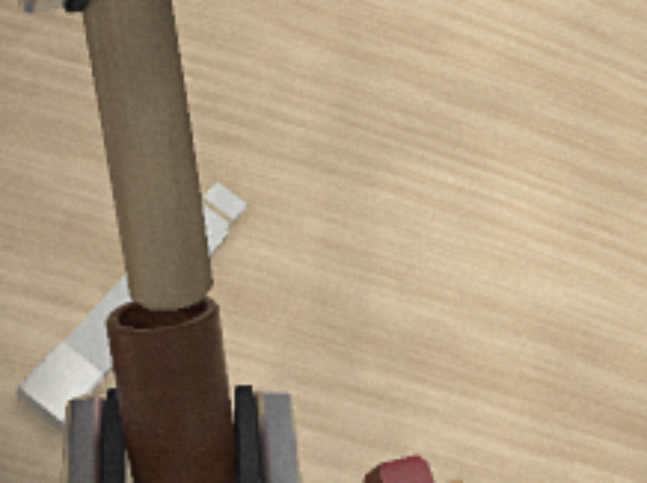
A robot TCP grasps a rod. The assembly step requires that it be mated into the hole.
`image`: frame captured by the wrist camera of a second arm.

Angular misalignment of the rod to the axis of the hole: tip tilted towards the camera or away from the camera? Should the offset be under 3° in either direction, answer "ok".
ok
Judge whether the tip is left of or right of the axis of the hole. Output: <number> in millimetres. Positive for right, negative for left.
2
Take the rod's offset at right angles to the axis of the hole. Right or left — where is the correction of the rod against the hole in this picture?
Left
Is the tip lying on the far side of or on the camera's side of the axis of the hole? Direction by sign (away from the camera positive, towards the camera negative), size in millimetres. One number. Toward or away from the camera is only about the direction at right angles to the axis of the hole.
-3
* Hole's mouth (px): (161, 311)
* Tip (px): (172, 299)
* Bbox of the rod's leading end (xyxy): [141, 288, 204, 310]
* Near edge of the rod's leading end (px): (174, 309)
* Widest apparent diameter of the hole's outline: 90 px
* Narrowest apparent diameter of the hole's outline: 29 px
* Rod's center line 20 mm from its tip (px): (148, 141)
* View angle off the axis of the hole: 71°
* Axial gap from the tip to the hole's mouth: 3 mm
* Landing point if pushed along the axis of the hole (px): (175, 318)
